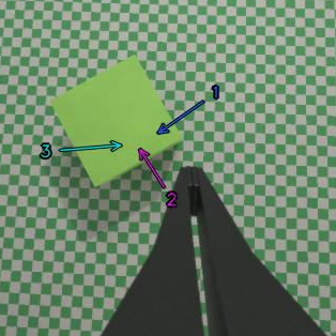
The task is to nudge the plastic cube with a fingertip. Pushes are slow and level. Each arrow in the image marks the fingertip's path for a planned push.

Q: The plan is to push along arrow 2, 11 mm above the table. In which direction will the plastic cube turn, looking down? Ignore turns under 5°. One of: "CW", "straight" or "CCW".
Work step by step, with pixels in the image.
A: The push goes from (164, 187) to (140, 149).
In the image, it goes mostly up.
The center of mass is at (122, 124). Projected to the push's height, it's at (125, 127).
The push's line passes through the center of mass.
Pushing up, through the center of mass, slides it with almost no turn.
Answer: straight
